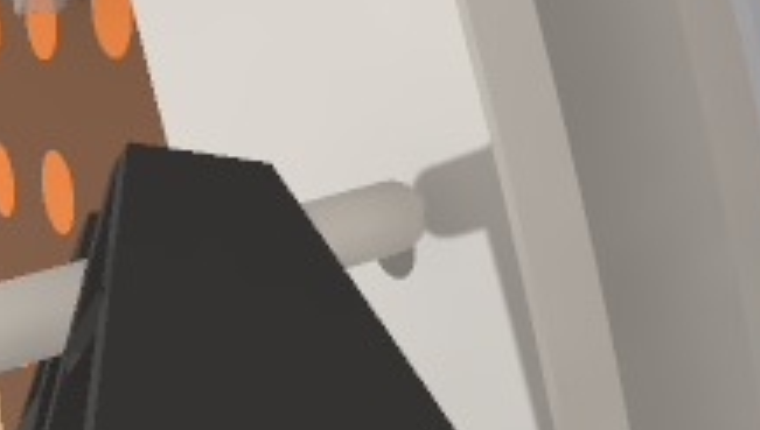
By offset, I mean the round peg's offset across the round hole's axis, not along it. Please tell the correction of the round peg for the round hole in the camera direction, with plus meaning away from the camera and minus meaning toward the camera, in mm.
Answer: +4.0 mm
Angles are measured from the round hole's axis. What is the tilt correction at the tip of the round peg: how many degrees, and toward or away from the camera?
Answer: 3.5° toward the camera
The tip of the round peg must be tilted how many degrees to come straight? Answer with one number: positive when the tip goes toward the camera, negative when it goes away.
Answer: +3.5°
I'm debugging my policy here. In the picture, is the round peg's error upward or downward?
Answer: Upward
